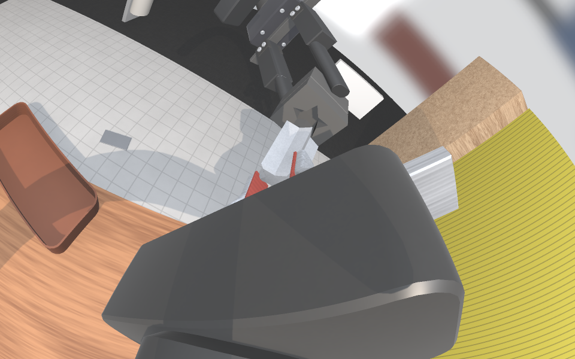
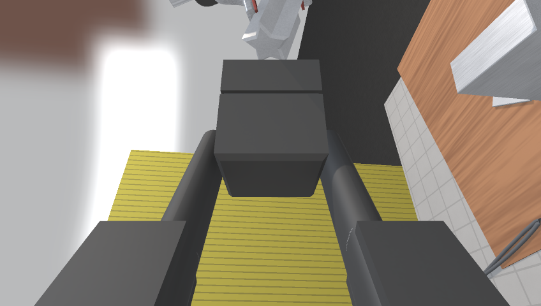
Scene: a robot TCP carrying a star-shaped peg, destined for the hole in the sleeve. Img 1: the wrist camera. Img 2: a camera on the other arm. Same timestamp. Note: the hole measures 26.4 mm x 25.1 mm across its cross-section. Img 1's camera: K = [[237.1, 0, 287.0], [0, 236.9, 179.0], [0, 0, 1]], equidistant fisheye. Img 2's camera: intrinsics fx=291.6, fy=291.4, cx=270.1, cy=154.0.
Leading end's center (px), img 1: (299, 135)
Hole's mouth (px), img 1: (308, 121)
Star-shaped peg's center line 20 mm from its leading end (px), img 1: (286, 160)
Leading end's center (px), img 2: (266, 46)
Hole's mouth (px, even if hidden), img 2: (271, 92)
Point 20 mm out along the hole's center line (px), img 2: (271, 59)
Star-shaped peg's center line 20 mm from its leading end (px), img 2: (277, 20)
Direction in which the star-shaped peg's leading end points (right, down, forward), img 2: [-0.27, 0.84, -0.47]
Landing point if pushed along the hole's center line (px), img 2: (265, 87)
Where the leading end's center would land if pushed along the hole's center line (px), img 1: (306, 115)
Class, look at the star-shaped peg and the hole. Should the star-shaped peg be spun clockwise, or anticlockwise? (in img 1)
anticlockwise
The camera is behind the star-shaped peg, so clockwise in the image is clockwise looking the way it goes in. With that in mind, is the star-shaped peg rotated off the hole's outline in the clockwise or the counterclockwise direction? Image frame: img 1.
It's rotated off in the clockwise direction.
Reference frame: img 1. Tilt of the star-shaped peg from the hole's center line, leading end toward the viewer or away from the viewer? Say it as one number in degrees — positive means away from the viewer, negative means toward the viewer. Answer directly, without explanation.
-15
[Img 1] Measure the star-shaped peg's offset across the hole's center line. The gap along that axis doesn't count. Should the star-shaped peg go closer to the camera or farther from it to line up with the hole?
Farther
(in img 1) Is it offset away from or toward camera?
Toward
